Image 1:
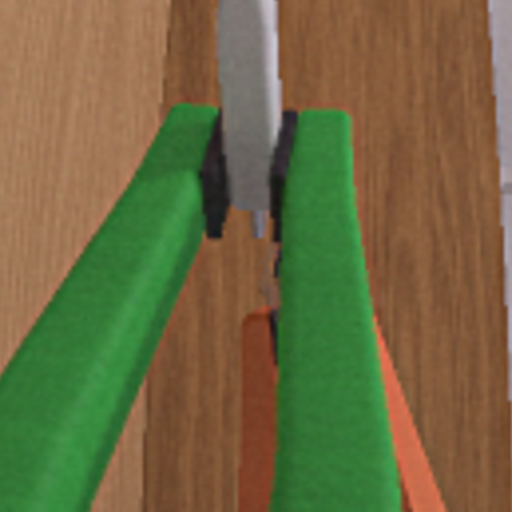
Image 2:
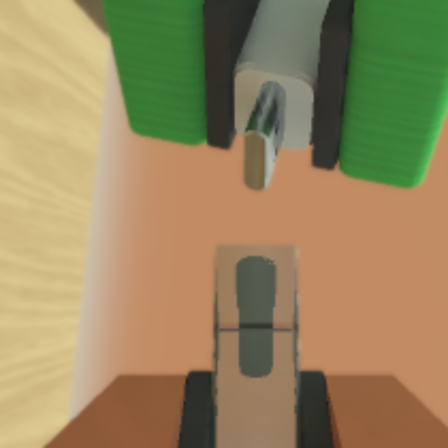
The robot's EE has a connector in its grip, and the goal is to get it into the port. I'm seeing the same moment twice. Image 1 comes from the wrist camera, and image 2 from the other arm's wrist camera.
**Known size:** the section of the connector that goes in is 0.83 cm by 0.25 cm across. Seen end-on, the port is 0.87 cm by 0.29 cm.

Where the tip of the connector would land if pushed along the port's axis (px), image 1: [279, 272]
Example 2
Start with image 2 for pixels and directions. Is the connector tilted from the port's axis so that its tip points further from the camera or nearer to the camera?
Nearer
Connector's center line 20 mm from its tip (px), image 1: [252, 129]
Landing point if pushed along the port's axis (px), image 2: [255, 269]
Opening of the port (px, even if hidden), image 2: [256, 286]
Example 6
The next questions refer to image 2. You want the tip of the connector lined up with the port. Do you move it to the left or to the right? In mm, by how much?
0 mm
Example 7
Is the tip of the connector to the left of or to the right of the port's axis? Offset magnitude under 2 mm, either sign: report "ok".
ok
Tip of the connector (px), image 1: [259, 223]
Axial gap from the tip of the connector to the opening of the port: 12 mm
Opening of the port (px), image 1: [281, 262]
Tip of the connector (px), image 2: [255, 163]
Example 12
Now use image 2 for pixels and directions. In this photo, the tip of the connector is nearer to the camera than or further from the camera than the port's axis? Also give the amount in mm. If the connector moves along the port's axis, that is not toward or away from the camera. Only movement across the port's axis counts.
3 mm nearer
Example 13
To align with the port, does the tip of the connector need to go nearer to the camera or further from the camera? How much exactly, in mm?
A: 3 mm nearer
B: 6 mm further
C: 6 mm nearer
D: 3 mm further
D
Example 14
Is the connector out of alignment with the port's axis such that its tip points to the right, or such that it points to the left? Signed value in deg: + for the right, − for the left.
-14
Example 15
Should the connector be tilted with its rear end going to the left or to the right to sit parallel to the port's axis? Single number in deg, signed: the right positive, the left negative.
-14
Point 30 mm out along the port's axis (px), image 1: [229, 134]
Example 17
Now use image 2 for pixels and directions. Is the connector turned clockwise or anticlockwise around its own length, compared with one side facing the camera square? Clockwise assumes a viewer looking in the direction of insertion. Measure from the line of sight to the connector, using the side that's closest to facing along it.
Clockwise
